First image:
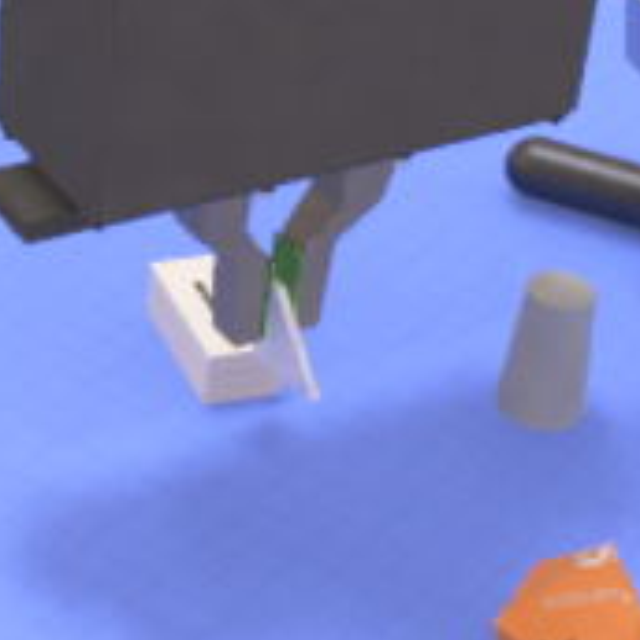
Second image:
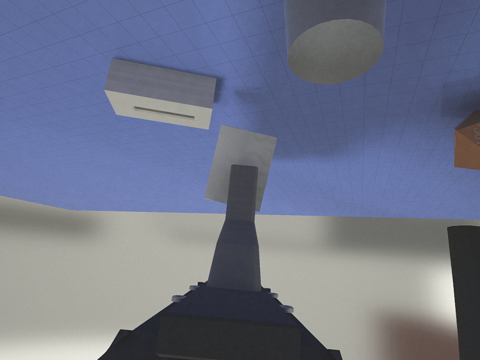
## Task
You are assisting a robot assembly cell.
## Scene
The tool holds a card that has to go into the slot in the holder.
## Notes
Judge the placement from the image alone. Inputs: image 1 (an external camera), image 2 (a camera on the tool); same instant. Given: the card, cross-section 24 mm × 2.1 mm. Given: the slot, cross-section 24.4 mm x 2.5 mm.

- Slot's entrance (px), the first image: (215, 306)
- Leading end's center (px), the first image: (288, 378)
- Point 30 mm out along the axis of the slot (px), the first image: (226, 199)
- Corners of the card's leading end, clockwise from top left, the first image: (257, 358), (264, 354), (320, 398), (312, 402)
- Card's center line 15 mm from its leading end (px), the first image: (271, 326)
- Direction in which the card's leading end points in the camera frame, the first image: [0.26, 0.79, 0.56]
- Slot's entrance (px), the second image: (164, 113)
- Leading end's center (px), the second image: (249, 131)
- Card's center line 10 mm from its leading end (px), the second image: (243, 154)
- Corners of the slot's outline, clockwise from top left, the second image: (134, 106), (194, 117), (194, 119), (135, 109)
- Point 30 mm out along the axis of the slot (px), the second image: (152, 182)
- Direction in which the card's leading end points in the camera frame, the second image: [0.23, -0.97, -0.05]
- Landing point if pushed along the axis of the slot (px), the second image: (250, 123)
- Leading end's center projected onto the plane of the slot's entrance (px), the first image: (286, 390)
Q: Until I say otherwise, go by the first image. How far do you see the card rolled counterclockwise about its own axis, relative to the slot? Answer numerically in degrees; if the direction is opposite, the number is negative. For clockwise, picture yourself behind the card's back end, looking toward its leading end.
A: 10
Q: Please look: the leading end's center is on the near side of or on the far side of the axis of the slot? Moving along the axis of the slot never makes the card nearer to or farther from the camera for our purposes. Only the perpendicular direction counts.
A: Near side
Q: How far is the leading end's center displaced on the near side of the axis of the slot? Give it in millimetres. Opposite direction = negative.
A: 30.5
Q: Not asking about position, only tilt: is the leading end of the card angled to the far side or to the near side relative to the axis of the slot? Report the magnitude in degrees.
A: Far side, 4°
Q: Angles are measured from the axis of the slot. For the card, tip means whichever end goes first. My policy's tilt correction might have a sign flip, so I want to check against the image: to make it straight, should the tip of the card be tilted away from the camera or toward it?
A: The tip should be tilted toward the camera.
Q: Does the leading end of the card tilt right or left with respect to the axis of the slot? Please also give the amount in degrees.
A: Right, 20°
